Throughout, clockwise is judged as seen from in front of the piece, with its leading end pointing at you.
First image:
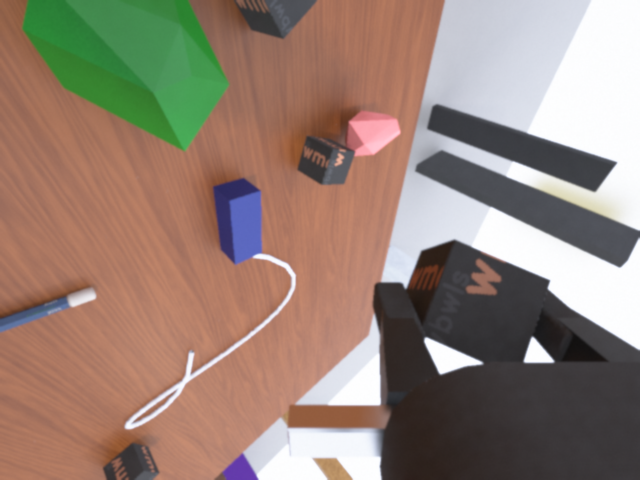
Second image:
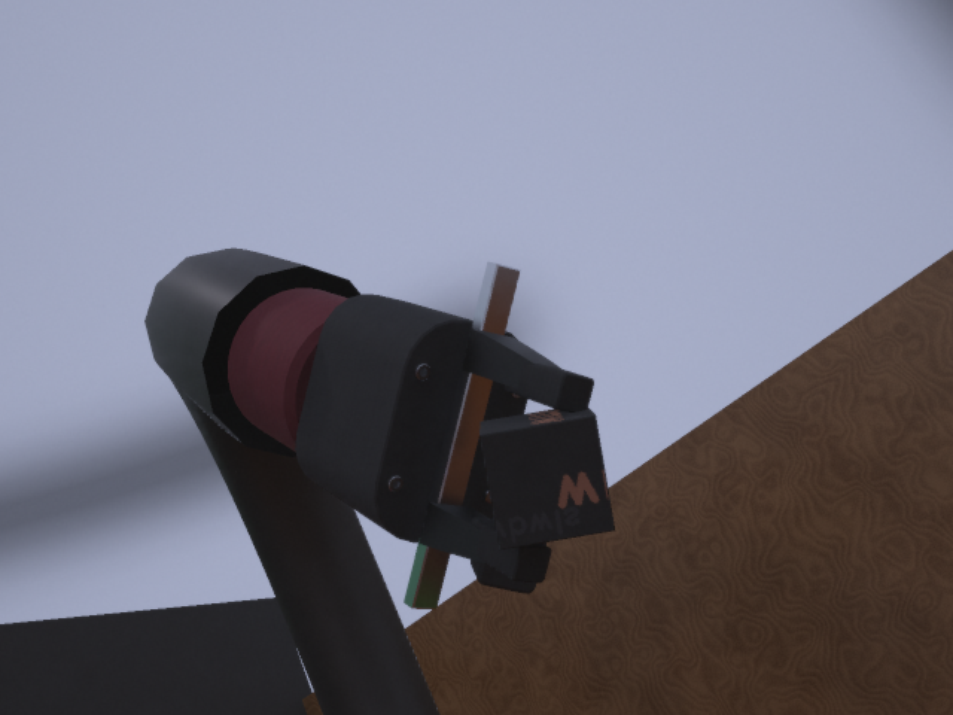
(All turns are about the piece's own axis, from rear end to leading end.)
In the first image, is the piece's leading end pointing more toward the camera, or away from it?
away
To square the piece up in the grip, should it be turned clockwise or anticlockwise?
clockwise
